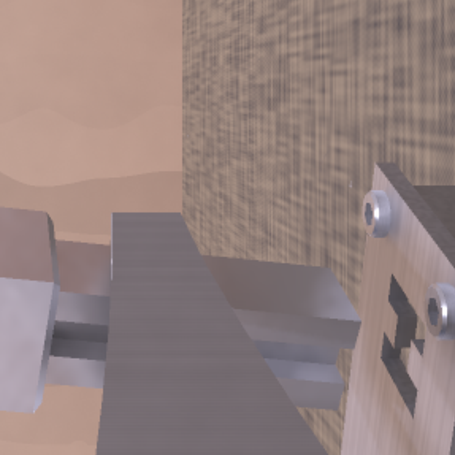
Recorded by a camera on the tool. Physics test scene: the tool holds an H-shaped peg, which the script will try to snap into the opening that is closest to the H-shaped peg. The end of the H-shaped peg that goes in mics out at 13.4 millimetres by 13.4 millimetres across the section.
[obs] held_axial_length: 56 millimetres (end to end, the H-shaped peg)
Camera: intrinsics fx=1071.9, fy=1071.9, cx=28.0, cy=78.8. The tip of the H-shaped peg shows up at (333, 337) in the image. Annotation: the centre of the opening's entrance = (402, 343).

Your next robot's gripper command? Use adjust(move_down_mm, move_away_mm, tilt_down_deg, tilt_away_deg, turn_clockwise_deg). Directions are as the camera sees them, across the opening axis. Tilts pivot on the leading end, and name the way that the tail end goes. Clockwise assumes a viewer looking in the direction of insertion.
adjust(0.9, 0.6, 5, 5, 0)
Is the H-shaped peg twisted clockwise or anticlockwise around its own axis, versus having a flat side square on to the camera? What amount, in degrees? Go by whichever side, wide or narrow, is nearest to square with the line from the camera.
clockwise, 31°
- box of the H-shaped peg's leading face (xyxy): [311, 268, 359, 409]
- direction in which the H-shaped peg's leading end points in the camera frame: [0.99, 0.11, 0.07]
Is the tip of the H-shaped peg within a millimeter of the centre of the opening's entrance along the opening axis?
no
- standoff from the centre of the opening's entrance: 9.2 mm
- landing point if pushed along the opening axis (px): (403, 337)
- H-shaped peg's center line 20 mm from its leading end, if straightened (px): (183, 337)
